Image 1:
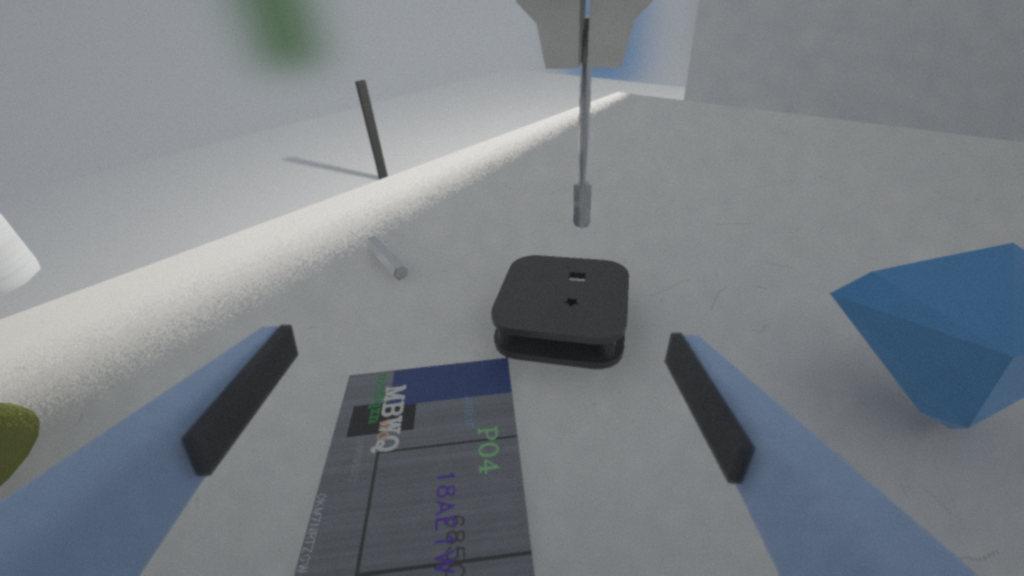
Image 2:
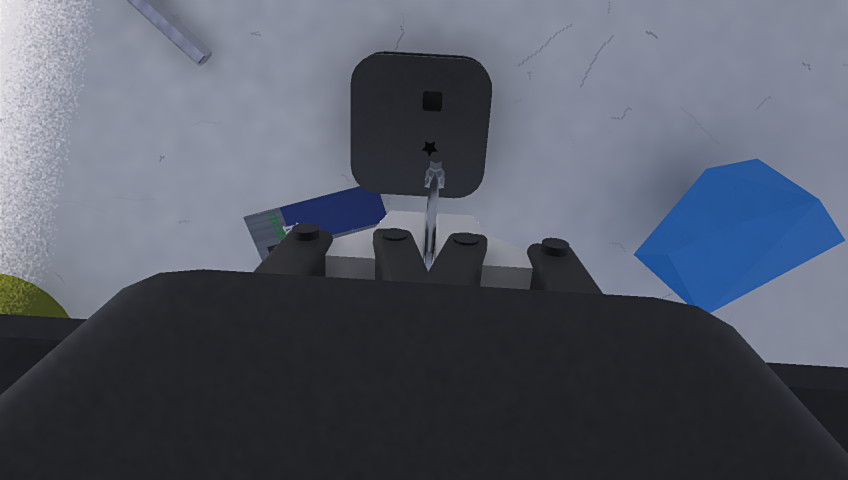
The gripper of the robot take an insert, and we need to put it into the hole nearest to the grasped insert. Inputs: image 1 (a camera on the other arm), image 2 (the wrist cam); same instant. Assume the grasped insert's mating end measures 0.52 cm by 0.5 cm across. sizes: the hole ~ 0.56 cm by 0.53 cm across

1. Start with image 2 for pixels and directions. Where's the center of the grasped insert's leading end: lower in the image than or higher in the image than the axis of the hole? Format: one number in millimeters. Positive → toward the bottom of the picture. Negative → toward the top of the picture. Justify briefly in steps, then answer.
Tip at (435, 167), hole at (429, 148)
Gap along the axis ≈ 28.9 mm
Pushed straight in, it lands at (437, 143)
Its miss has a component of 4.5 px toward the top of the picture
Scale that way ≈ 2.94 px/mm
Offset = 4.5 / 2.94 = 1.5 mm
=> -1.5

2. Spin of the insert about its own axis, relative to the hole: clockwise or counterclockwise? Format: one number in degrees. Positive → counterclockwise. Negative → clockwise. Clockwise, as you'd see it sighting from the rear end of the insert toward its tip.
0

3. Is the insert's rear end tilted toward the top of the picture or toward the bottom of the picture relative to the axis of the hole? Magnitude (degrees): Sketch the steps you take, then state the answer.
Tip at (435, 167)
50 mm back along its center line: (429, 245)
If it were straight, that would be at (430, 234)
The difference has a component of 11.9 px toward the bottom of the picture
At about 4.54 px/mm, that's 11.9 / 4.54 = 2.6 mm
Its rear end leans asin(2.6 / 50) = 3° that way, so its tip points toward the top of the picture
=> 3 degrees down
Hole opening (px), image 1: (571, 301)
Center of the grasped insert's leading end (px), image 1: (581, 225)
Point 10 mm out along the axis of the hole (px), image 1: (572, 278)
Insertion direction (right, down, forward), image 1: [0.06, 0.81, 0.58]
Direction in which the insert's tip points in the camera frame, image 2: [0.04, -0.44, 0.90]
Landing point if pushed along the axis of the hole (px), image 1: (579, 299)

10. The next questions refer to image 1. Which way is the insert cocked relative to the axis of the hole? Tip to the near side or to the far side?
Far side

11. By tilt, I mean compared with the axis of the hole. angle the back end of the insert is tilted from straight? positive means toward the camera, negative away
+3°
